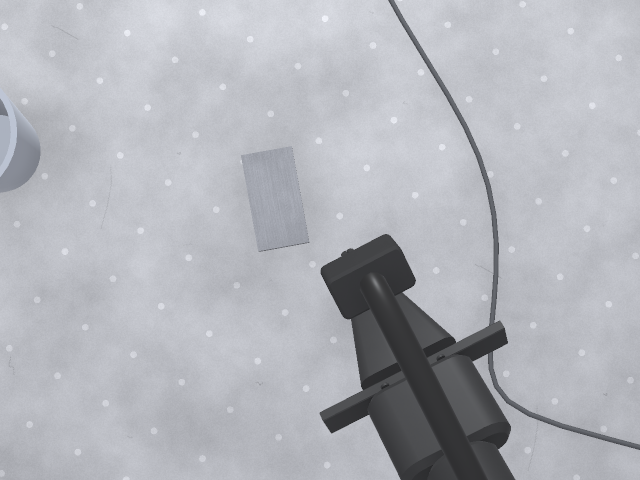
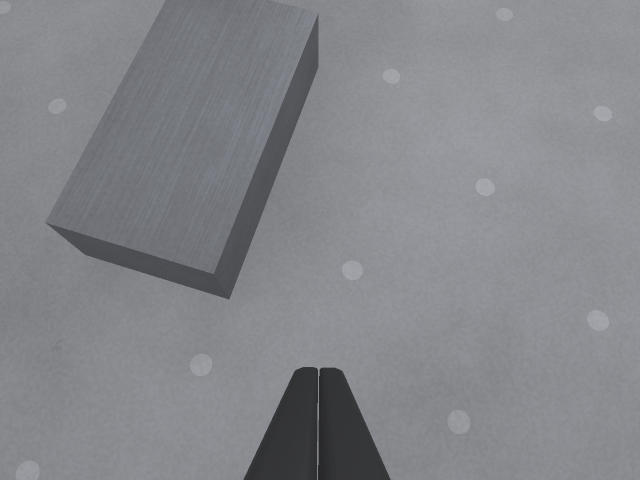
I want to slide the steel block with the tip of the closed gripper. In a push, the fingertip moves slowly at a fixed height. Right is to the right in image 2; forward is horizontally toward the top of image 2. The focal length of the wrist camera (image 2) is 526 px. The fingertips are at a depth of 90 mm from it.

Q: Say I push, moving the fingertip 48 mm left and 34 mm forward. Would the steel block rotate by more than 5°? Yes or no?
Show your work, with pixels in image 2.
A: The push goes from [318, 378] to [68, 198].
In image 2, it goes mostly left.
The center of mass is at [202, 132]. Projected to the push's height, it's at [200, 127].
The push's line passes below the center of mass.
Pushing left, below the center of mass, turns it clockwise.
Answer: Yes
